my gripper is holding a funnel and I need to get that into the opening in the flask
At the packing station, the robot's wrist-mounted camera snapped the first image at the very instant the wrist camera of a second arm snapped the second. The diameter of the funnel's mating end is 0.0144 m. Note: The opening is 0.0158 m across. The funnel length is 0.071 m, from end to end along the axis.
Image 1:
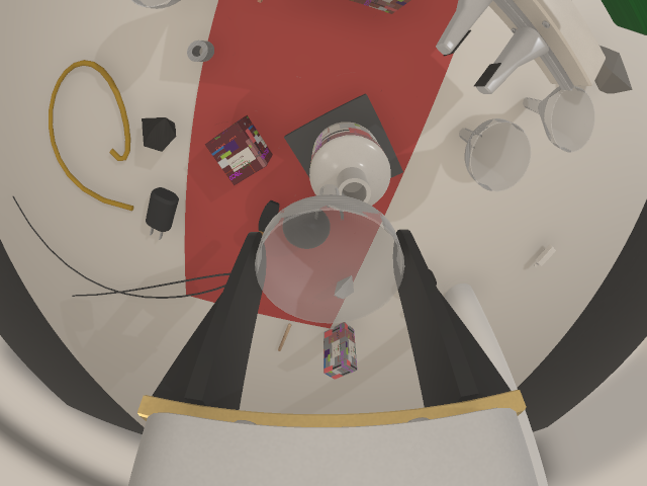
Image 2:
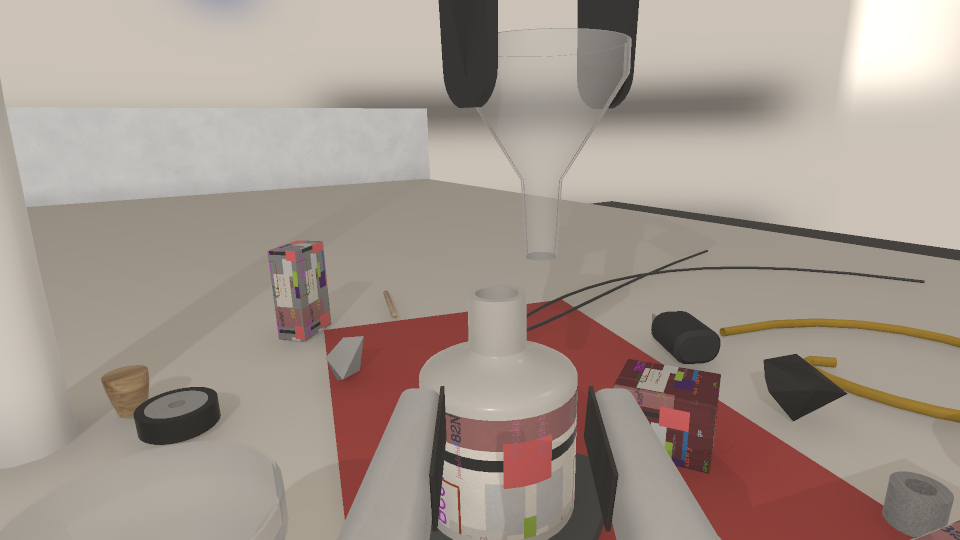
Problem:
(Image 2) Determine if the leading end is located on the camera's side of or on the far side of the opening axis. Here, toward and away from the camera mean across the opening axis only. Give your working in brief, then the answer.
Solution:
Image 2: leading end at (541, 256), opening at (496, 292)
Image 1: leading end at (329, 193), opening at (354, 193)
Let g be the gap along the axis, d the offset away from image 2's camera, and s the offset to the right in image 2
s ≈ 16.0 mm
In image 2 it looks 12.8 mm out along the axis: 0.95 g + 0.3 d - 0.01 s = 12.8
In image 1 it looks -14.1 mm across the axis (right is positive): -0.78 d - 0.62 s = -14.1
Solving: g = 11.9 mm, d = 5.4 mm
Final answer: far side
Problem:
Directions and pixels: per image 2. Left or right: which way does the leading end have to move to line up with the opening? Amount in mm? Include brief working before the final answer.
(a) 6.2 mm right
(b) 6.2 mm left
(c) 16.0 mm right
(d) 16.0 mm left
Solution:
Leading end at (541, 256), opening at (496, 292)
Gap along the axis ≈ 12.0 mm
Pushed straight in, it lands at (540, 288)
Its miss has a component of 44.0 px right
Scale that way ≈ 2.75 px/mm
Offset = 44.0 / 2.75 = 16.0 mm
Final answer: d
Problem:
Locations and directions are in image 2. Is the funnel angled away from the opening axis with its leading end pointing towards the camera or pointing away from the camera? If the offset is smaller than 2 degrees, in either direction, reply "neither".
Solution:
neither
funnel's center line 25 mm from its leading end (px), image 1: (329, 214)
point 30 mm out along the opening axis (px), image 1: (358, 217)
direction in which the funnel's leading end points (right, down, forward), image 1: [0.00, -0.59, 0.81]
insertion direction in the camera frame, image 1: [0.00, -0.58, 0.82]
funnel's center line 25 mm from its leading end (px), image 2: (541, 187)
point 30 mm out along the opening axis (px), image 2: (495, 210)
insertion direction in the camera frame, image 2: [0.02, 0.96, 0.26]
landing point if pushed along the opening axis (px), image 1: (329, 185)
